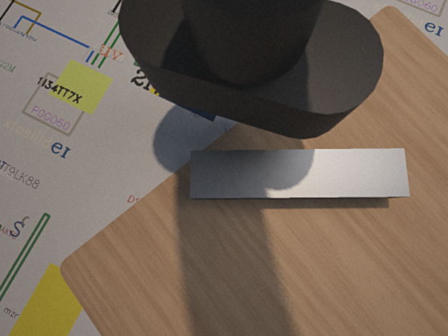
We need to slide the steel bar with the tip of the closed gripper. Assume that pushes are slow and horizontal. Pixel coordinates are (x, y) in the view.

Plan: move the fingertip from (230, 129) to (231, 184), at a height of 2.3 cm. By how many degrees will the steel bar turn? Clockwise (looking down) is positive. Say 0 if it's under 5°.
-18
